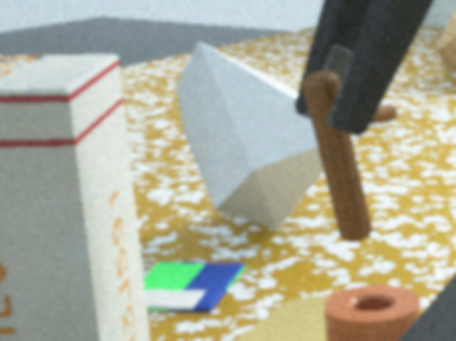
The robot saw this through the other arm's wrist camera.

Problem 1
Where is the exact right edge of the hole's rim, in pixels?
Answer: (392, 301)
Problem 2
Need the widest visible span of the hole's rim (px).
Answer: 40
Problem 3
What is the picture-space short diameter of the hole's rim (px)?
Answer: 15
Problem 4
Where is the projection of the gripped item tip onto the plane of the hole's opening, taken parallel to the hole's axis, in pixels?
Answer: (358, 264)
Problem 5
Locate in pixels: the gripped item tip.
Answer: (357, 237)
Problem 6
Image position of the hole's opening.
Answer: (372, 302)
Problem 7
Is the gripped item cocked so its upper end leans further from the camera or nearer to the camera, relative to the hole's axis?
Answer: Nearer
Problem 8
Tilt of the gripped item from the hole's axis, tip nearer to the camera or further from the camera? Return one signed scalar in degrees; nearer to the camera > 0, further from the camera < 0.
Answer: -5.5
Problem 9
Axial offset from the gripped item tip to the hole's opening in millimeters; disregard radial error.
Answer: 6.1 mm
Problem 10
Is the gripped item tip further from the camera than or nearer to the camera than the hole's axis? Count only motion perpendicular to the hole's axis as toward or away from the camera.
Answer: Further
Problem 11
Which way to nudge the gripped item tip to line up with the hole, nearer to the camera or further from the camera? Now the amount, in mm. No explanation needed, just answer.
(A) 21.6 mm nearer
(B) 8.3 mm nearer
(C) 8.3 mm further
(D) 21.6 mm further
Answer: A
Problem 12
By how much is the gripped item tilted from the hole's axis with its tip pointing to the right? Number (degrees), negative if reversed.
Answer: 9.9
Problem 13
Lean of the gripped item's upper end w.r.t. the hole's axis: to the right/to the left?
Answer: Left
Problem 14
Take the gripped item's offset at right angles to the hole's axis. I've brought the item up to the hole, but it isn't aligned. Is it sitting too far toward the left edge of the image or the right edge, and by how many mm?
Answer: The left edge, 2.4 mm
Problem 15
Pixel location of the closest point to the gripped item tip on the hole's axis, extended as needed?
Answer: (371, 273)
